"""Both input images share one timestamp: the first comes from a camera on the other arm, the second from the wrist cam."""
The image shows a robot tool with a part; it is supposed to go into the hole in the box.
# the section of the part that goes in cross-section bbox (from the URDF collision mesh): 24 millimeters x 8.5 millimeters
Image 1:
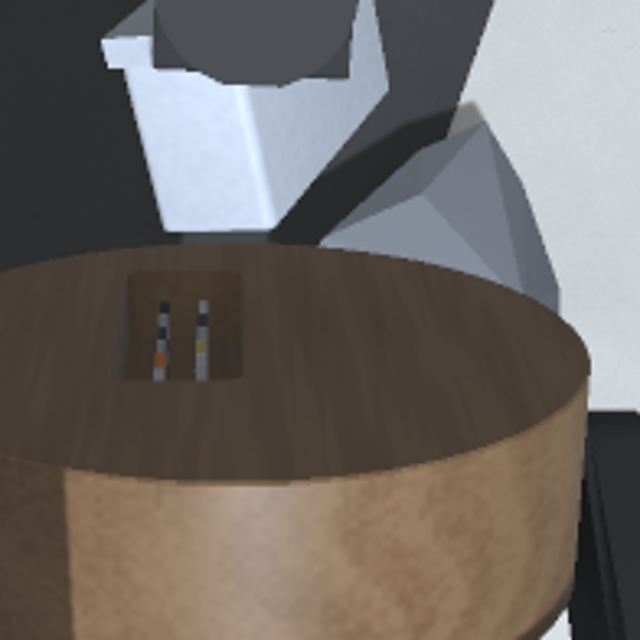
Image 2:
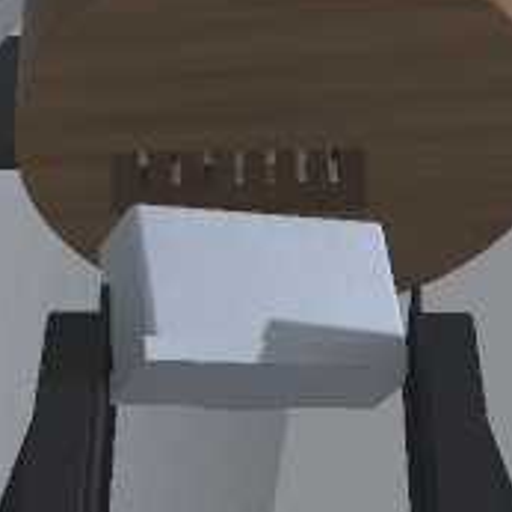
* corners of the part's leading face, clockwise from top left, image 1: [289, 94], [393, 88], [274, 232], [160, 234]
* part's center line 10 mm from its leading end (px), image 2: [260, 340]
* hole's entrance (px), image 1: [180, 321]
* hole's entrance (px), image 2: [239, 182]
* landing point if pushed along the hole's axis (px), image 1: [281, 321]

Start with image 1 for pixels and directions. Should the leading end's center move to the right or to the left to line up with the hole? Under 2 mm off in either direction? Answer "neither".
left

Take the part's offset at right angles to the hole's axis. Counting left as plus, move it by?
7.4 mm

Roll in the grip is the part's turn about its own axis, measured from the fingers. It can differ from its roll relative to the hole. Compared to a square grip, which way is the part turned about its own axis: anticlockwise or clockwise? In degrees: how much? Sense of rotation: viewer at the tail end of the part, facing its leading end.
clockwise, 25°
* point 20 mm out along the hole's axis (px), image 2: [245, 358]
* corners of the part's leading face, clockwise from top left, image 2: [131, 201], [384, 221], [339, 265], [95, 249]
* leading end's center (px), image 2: [241, 235]
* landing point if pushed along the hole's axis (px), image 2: [238, 129]
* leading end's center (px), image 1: [283, 157]
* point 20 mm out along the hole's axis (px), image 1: [177, 48]
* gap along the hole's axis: 1.23 cm

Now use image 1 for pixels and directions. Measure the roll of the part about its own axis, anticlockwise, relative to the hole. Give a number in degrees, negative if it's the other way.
-24

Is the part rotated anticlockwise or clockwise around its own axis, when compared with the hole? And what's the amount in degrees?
clockwise, 24°

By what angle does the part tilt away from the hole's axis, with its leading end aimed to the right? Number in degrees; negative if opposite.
+12

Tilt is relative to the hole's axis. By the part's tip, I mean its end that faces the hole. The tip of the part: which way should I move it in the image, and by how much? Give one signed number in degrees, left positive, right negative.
12°
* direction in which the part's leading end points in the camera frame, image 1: [0.21, 0.84, 0.49]

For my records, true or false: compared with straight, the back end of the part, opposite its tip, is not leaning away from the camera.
True
